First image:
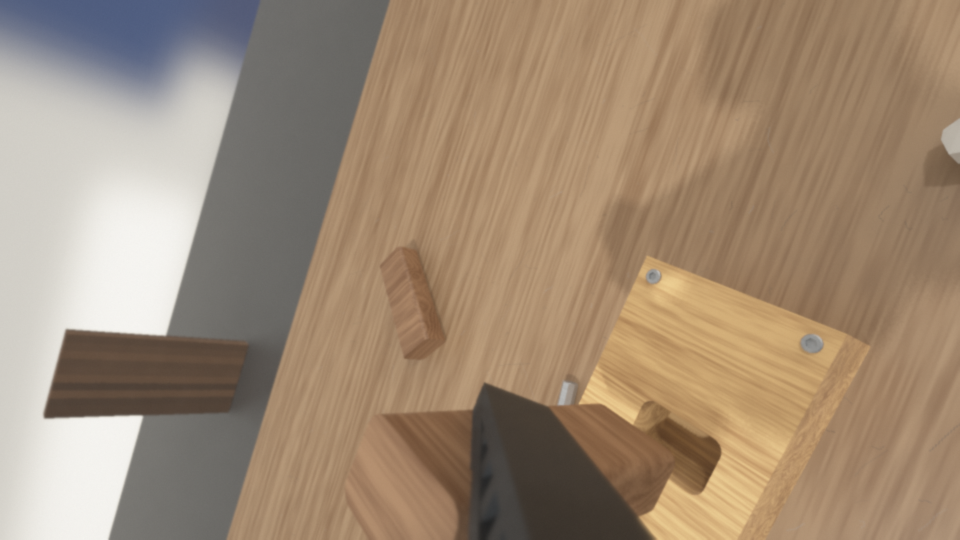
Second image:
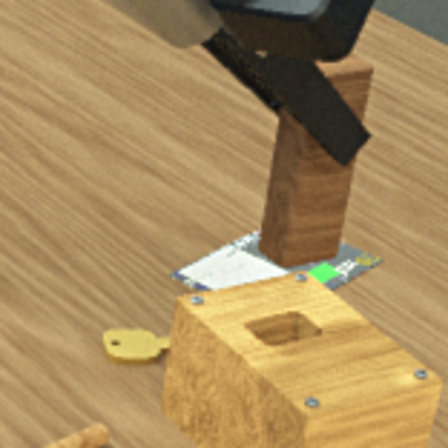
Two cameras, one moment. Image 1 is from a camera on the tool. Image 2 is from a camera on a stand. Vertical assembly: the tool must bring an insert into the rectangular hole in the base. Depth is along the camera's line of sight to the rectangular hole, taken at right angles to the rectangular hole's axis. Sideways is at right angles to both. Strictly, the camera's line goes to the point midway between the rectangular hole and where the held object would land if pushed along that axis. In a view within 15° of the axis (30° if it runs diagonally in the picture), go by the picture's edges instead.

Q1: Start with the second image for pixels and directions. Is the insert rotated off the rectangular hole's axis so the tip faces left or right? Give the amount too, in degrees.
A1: 0°
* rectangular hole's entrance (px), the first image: (670, 445)
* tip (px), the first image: (620, 455)
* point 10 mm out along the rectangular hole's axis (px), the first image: (656, 448)
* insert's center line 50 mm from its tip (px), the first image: (484, 483)
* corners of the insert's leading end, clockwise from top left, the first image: (595, 398), (679, 457), (648, 519), (569, 453)
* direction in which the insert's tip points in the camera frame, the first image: [0.69, 0.17, 0.70]
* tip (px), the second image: (297, 251)
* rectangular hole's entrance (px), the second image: (282, 328)
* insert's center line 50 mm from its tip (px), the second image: (321, 119)
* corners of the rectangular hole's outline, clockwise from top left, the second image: (239, 322), (297, 309), (326, 333), (267, 347)
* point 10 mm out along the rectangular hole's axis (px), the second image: (287, 304)
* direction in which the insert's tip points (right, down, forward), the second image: [-0.09, 0.84, 0.54]
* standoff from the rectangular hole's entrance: 31.3 mm
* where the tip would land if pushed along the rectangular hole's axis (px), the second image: (283, 328)
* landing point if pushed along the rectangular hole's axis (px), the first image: (670, 445)
